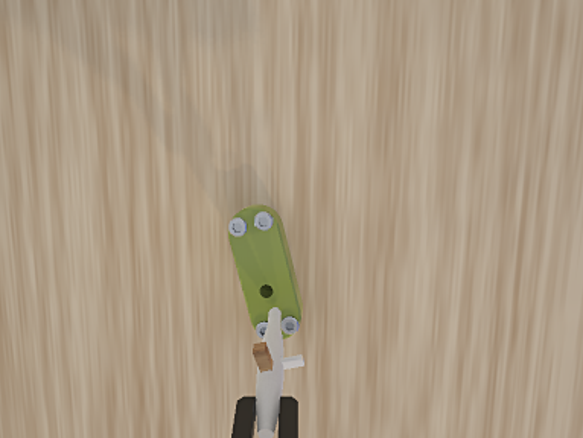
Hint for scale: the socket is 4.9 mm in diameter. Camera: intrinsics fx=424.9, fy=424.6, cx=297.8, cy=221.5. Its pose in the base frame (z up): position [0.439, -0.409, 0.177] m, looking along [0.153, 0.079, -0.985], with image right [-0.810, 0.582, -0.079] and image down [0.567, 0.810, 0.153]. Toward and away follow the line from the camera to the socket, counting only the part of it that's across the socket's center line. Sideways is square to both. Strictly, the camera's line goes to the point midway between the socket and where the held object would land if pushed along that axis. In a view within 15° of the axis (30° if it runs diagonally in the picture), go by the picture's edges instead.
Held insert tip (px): (275, 310)
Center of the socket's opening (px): (266, 291)
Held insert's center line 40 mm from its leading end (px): (267, 408)
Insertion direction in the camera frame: [0.08, -0.15, 0.99]
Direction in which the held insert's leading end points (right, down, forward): [0.00, -0.46, 0.89]
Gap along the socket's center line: 2.2 mm
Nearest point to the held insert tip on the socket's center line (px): (265, 293)
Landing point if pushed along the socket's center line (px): (276, 308)
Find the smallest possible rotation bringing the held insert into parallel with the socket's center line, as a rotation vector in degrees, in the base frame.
[17, -7, 0]
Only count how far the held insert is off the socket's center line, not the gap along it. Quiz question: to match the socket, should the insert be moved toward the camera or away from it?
Toward it
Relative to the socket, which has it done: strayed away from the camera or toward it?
away
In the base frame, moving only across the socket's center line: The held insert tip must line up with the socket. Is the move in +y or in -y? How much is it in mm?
-y, 6.9 mm
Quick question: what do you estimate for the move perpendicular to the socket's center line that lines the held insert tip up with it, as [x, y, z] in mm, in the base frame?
[-0.8, -6.9, 0.0]
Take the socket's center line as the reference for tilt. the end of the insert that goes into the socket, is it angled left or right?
left
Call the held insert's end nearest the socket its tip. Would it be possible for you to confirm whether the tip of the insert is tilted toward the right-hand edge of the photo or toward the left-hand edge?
It is tilted toward the left-hand edge.
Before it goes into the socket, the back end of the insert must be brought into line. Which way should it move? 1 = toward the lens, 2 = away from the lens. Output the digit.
1
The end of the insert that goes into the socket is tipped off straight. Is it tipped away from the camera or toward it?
toward
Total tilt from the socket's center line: 19°
